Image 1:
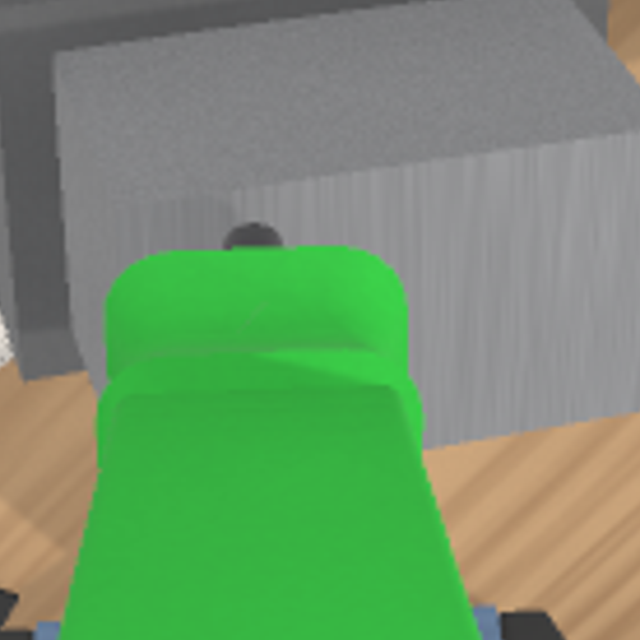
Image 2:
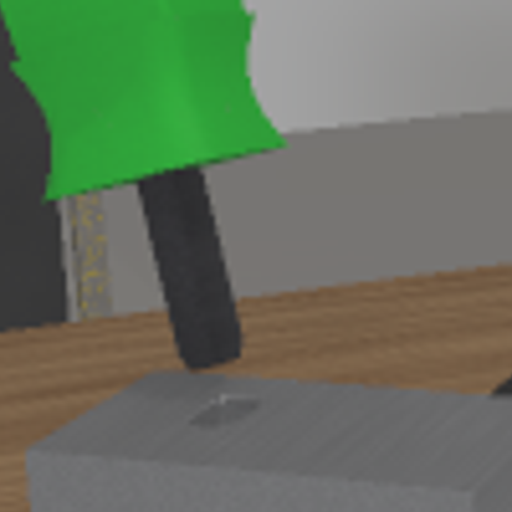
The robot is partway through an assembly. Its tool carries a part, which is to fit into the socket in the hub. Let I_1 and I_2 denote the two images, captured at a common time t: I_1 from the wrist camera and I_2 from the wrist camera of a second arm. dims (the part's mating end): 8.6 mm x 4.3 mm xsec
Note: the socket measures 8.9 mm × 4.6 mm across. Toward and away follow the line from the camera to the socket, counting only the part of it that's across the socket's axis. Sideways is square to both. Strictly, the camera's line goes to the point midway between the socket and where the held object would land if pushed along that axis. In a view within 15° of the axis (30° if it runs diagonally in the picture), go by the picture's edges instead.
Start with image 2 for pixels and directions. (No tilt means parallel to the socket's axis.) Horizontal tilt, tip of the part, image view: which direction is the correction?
Left

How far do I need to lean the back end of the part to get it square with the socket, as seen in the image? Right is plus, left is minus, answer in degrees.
9°

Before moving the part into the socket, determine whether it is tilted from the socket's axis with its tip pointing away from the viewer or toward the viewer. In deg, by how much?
Toward, 12°

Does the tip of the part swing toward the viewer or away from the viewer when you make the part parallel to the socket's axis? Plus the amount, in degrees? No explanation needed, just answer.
Away, 12°

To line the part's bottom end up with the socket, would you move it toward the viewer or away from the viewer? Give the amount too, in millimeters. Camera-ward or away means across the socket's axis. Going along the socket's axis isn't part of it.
Toward, 6.9 mm

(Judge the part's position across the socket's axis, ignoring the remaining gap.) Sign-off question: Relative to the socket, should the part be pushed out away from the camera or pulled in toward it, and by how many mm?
In toward the camera, 6.9 mm
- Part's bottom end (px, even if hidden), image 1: (253, 267)
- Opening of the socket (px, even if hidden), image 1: (292, 311)
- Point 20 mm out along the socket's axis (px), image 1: (373, 475)
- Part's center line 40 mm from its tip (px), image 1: (265, 594)
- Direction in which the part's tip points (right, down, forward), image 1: [-0.04, -0.53, 0.84]
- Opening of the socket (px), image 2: (223, 411)
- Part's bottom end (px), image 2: (215, 364)
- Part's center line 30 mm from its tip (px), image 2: (138, 54)
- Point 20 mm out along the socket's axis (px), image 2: (208, 196)
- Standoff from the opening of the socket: 2.5 mm
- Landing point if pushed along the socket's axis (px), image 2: (217, 390)
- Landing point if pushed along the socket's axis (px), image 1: (244, 248)

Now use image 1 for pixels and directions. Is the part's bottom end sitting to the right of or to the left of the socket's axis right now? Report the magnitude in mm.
Left, 1.1 mm

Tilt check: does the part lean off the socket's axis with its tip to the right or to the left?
Right

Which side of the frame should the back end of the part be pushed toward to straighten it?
Right
